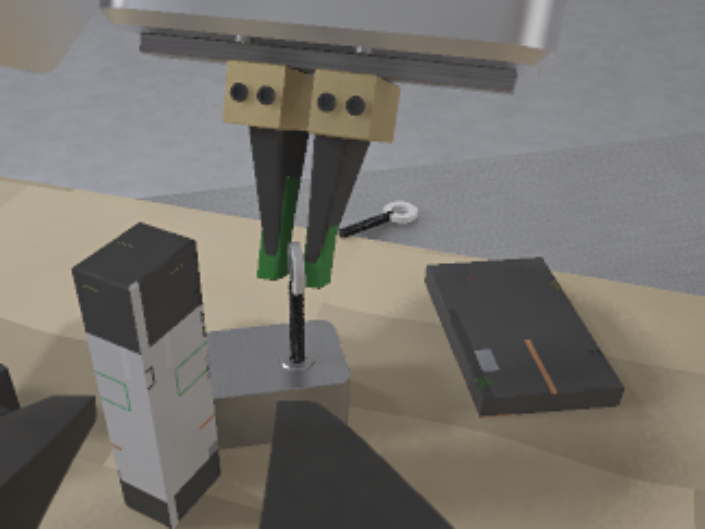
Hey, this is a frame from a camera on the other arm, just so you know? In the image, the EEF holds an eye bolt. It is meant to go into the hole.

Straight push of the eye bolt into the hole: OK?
Yes. It's lined up and straight, so guide it straight in.
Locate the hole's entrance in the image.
(297, 358)
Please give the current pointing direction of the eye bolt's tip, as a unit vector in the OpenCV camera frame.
[0.01, 0.76, 0.65]
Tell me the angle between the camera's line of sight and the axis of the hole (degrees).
50 degrees
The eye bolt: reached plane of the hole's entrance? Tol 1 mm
Yes
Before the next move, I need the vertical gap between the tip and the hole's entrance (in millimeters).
0.1 mm
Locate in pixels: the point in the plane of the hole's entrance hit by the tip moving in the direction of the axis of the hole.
(297, 358)
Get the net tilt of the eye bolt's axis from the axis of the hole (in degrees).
0 degrees
